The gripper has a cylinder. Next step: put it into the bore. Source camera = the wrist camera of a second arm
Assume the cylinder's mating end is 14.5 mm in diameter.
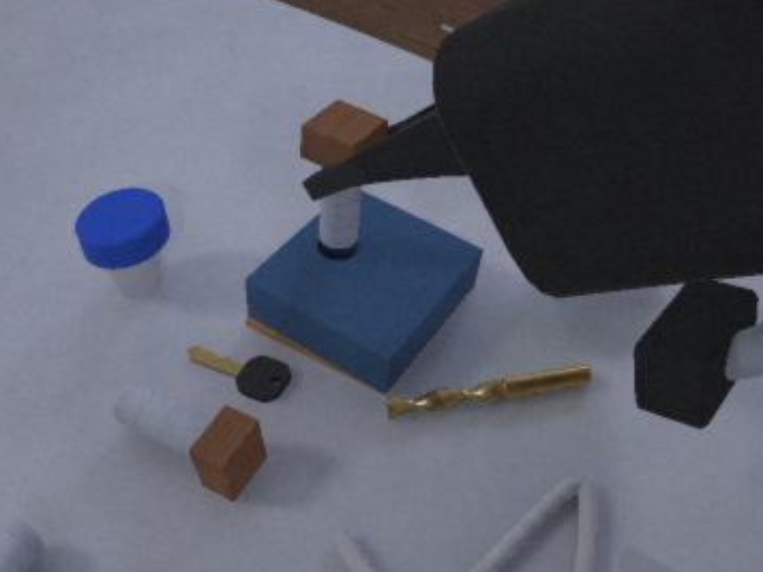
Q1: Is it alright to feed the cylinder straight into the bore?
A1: Yes. It's lined up and straight, so guide it straight in.
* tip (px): (338, 239)
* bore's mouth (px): (337, 245)
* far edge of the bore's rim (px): (338, 231)
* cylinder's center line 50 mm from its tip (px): (344, 131)
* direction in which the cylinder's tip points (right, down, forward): [-0.08, 0.58, 0.81]
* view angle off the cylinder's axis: 47°
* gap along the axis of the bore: 3.1 mm
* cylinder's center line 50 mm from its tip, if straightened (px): (343, 131)
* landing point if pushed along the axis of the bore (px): (337, 245)
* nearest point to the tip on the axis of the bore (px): (338, 239)
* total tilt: 0°
